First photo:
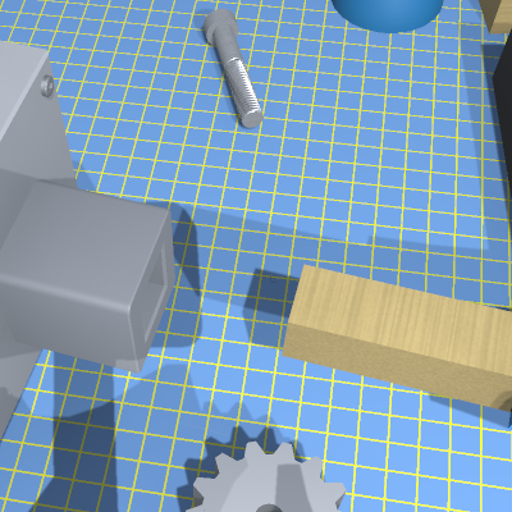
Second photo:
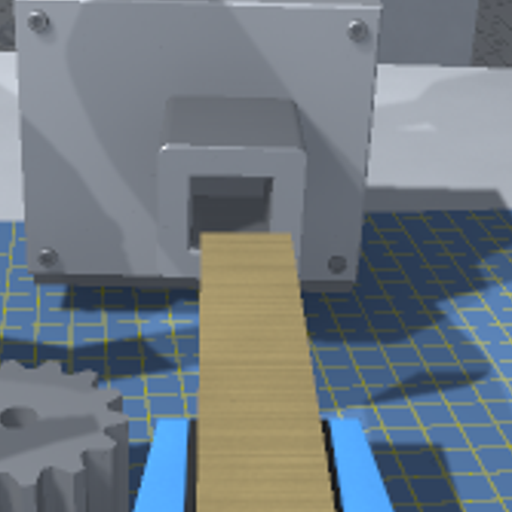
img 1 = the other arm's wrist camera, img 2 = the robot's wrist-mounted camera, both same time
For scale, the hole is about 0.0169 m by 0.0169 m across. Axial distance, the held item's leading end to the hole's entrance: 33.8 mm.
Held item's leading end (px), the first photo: (292, 310)
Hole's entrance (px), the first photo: (154, 294)
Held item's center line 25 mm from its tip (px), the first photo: (398, 336)
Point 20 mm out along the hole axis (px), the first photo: (233, 313)
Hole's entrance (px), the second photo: (231, 215)
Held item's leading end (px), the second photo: (245, 273)
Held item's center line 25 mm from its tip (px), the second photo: (250, 345)
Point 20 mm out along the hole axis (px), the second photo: (231, 257)
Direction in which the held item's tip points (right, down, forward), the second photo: [-0.01, -0.43, 0.90]
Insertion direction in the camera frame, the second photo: [0.00, -0.41, 0.91]
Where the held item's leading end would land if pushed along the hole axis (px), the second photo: (242, 199)
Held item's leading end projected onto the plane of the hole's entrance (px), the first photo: (156, 278)
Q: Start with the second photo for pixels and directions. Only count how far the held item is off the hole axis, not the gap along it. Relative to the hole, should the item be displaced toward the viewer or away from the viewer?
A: Away from the viewer
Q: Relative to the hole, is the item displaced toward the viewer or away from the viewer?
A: Toward the viewer
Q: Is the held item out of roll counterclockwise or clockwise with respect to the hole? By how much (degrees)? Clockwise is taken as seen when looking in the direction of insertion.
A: Counterclockwise, 2 deg
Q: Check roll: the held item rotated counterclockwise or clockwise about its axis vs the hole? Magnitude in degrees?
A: Counterclockwise, 2 deg
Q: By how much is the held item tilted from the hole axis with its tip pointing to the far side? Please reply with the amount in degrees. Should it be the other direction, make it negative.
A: -1
